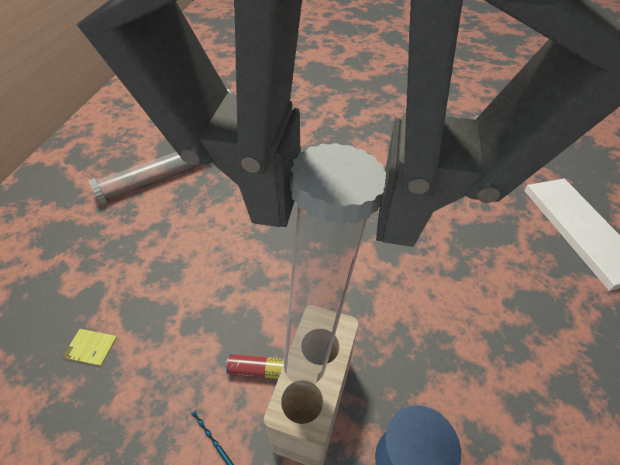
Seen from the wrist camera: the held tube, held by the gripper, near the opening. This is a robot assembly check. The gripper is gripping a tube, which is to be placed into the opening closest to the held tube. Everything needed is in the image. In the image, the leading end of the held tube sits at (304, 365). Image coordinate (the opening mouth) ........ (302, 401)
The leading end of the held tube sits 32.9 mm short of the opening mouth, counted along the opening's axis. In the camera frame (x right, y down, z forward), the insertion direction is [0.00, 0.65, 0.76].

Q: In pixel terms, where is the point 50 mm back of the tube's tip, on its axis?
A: (313, 313)
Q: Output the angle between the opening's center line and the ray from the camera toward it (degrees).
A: 17°
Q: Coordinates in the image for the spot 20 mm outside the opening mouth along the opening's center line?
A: (301, 388)
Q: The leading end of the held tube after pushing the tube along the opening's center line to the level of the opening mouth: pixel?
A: (305, 388)
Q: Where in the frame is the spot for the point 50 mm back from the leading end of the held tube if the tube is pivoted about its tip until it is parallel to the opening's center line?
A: (303, 317)
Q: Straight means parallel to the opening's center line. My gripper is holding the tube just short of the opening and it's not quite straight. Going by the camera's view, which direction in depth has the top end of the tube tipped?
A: Away from the camera
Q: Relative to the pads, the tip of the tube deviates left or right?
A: left
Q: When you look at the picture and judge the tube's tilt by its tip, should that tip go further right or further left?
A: The tip should go further right.
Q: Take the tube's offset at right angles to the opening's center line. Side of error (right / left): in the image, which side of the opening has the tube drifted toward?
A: Right
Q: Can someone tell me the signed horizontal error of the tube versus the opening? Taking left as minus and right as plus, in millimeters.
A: +1.9 mm
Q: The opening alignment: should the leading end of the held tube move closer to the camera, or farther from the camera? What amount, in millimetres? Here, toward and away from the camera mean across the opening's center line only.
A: closer, 7.0 mm
